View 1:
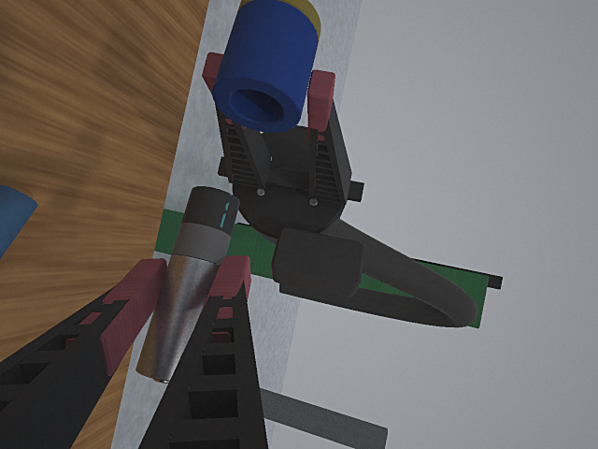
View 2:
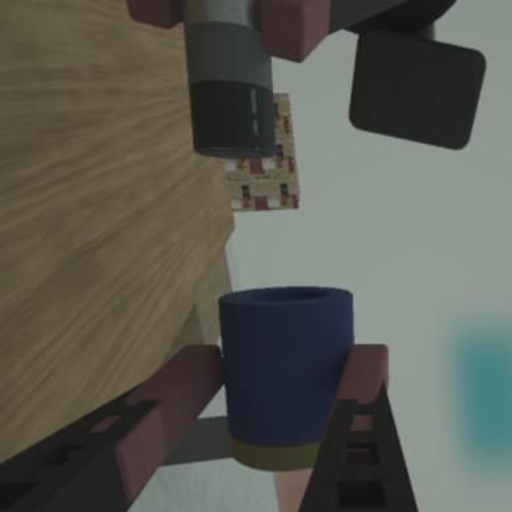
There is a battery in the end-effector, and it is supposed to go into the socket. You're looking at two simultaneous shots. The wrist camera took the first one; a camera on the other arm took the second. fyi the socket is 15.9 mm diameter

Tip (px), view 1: [216, 195]
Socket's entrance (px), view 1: [256, 108]
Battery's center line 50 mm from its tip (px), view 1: [164, 376]
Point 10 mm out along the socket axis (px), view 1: [248, 137]
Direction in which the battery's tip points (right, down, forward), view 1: [0.20, -0.94, 0.28]
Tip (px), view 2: [236, 155]
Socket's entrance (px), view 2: [287, 294]
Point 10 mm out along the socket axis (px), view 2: [284, 245]
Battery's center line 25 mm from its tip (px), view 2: [226, 5]
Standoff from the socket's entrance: 26.8 mm
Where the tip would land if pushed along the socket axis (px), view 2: [246, 299]
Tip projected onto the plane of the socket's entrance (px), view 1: [239, 117]
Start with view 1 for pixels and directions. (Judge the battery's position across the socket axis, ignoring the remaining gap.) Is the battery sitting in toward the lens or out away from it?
out
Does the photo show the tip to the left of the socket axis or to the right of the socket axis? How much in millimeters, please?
Left, 4.2 mm
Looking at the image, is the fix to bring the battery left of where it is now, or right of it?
The fix is to bring it right.
